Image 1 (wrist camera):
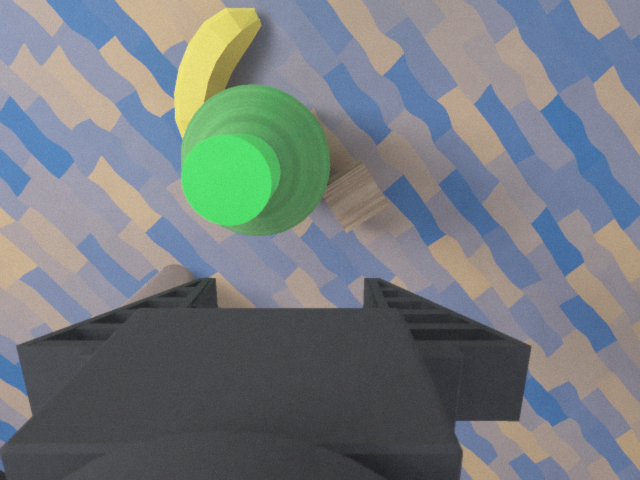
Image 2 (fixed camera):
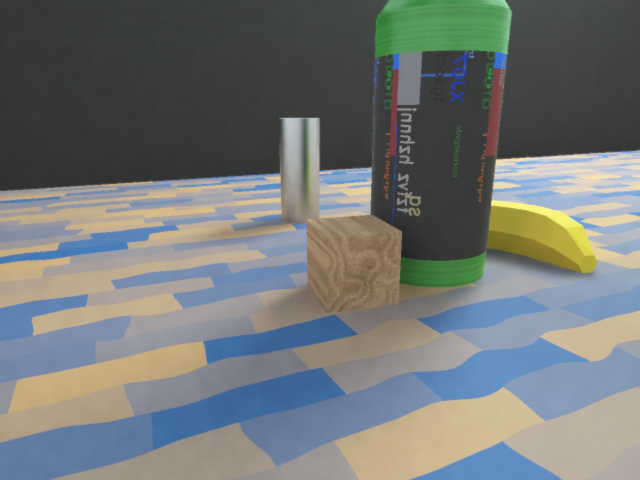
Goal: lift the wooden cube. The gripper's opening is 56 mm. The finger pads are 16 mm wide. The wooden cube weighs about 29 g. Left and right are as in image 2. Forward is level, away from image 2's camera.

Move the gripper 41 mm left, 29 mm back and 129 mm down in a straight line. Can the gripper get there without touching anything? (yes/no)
yes
